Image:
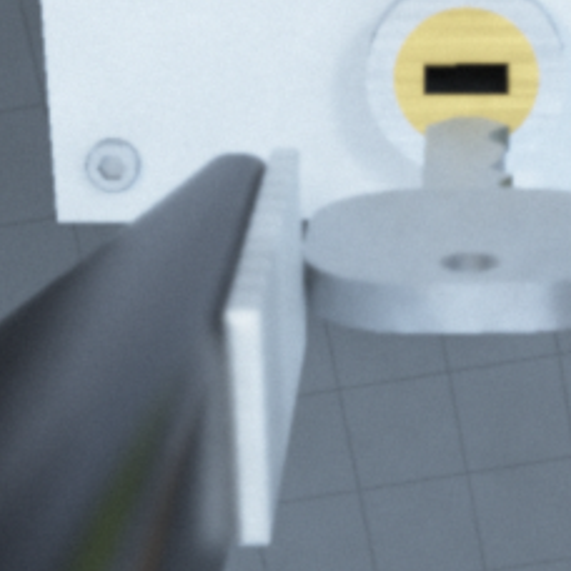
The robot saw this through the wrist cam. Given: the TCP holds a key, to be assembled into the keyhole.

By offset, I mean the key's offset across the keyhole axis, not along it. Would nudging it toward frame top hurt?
No
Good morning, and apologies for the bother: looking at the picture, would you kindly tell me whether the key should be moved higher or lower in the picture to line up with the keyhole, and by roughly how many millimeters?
Higher, by 1 mm
